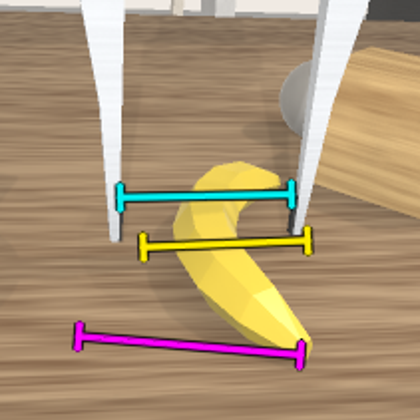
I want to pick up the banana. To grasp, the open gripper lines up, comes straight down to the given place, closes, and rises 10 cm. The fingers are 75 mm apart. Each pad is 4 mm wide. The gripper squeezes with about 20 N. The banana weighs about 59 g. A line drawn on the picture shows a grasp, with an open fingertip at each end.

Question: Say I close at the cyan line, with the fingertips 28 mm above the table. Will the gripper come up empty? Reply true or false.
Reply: true
